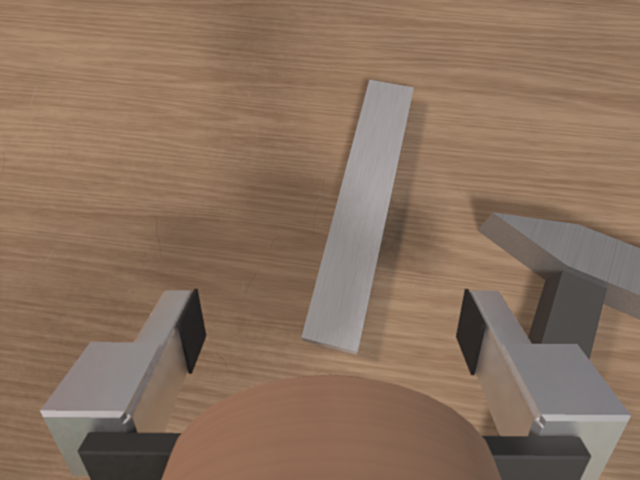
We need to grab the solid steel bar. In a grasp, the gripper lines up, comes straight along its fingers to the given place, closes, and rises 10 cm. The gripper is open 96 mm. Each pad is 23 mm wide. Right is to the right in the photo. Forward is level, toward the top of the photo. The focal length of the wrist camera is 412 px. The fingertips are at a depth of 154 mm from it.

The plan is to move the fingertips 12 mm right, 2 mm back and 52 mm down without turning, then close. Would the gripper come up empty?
Yes.

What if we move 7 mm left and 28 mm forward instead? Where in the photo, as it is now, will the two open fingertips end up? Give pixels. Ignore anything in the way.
[193, 242] and [433, 241]

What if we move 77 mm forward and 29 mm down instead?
[234, 174] and [423, 173]

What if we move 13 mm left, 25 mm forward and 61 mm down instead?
[215, 289] and [394, 289]

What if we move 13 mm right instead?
[237, 312] and [495, 312]

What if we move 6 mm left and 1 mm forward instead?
[188, 310] and [444, 310]

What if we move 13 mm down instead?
[211, 318] and [450, 319]

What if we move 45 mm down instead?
[229, 331] and [431, 332]
